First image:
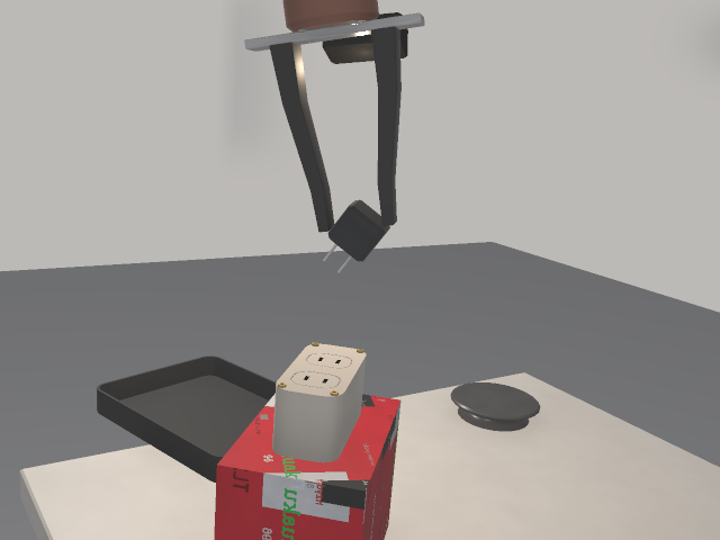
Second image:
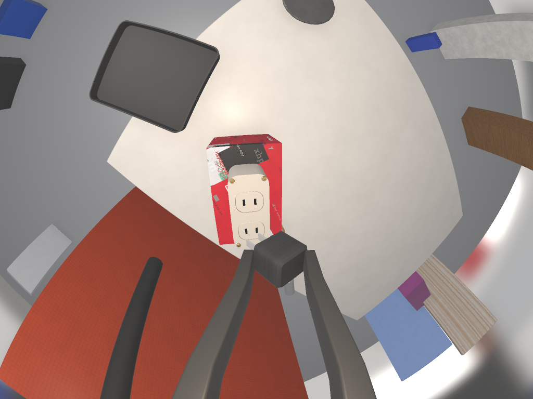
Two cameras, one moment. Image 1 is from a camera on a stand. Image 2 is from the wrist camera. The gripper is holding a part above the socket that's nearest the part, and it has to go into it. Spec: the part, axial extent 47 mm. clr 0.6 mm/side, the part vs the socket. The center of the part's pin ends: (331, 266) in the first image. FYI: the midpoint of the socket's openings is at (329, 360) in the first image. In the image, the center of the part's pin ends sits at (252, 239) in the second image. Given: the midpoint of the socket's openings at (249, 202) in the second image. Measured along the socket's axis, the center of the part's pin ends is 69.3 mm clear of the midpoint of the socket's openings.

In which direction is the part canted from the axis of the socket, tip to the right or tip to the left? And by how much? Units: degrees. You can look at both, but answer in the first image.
31 degrees left

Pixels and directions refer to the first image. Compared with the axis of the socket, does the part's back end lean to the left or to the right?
right

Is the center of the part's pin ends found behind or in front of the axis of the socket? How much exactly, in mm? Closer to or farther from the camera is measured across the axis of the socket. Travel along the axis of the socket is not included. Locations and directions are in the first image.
1.4 mm in front

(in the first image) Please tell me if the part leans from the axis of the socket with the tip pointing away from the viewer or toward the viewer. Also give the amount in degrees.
11 degrees away

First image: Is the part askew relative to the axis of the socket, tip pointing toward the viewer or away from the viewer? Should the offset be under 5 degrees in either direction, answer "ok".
away
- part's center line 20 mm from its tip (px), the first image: (348, 244)
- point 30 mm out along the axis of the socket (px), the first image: (332, 320)
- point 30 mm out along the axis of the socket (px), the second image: (251, 214)
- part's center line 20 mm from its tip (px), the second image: (268, 250)
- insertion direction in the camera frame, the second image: [-0.15, -0.40, 0.90]
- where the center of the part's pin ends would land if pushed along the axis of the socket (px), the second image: (247, 204)
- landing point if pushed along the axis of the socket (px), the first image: (324, 360)

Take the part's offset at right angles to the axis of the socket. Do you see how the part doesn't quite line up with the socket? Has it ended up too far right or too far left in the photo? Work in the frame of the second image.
It's ended up too far left.
